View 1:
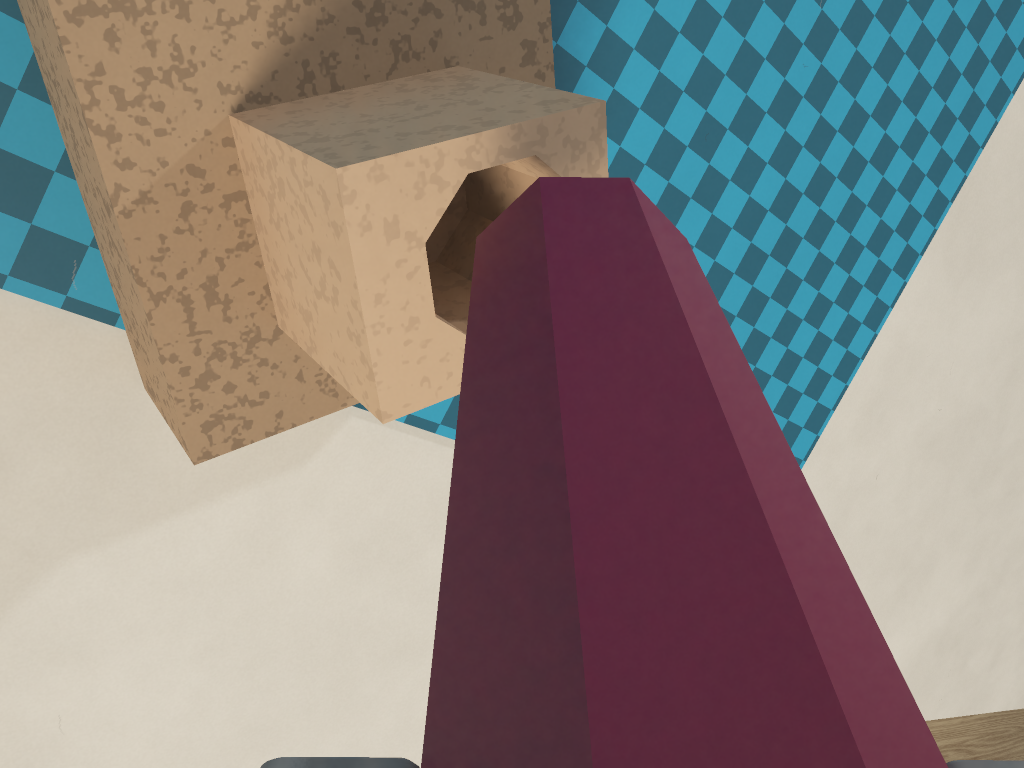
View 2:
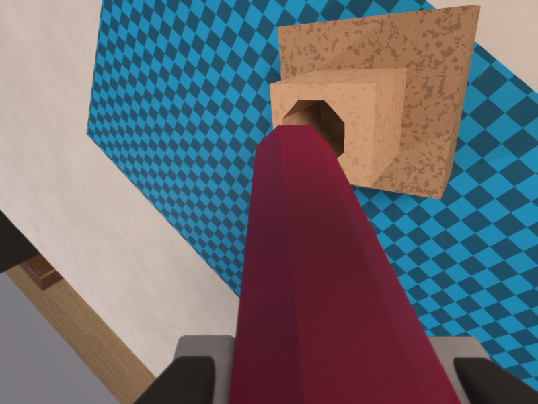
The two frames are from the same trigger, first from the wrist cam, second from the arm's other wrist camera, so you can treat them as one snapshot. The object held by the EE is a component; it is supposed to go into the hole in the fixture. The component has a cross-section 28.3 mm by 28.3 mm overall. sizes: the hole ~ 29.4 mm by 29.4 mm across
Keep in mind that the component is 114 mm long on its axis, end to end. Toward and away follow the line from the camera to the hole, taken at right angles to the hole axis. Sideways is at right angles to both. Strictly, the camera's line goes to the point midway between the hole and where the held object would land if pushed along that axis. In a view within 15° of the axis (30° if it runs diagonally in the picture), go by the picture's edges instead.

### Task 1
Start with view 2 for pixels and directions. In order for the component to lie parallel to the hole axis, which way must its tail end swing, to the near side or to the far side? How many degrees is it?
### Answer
28 deg to the far side
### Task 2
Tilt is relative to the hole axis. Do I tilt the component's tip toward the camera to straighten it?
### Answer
Yes.
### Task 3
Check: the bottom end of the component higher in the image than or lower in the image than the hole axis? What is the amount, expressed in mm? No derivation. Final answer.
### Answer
4.5 mm lower
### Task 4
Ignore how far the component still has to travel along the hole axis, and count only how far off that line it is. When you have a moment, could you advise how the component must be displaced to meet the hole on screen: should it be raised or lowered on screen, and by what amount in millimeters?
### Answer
Raised, 4.5 mm
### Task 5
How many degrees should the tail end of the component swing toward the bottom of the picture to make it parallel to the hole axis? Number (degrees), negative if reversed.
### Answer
-19
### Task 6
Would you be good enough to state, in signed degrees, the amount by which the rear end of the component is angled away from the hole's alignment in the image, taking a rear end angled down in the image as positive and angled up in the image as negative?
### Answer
+19°
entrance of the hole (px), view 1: [511, 254]
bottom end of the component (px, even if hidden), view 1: [579, 276]
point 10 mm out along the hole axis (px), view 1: [547, 272]
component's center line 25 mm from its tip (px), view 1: [593, 358]
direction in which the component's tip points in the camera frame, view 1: [0.00, -0.48, 0.88]
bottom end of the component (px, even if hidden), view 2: [292, 160]
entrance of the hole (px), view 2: [312, 135]
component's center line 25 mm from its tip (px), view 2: [297, 189]
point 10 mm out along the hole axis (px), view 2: [301, 141]
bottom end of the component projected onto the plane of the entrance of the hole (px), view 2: [317, 144]
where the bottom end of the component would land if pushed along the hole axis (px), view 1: [495, 236]
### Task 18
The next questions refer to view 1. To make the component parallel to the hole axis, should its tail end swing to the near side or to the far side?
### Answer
far side
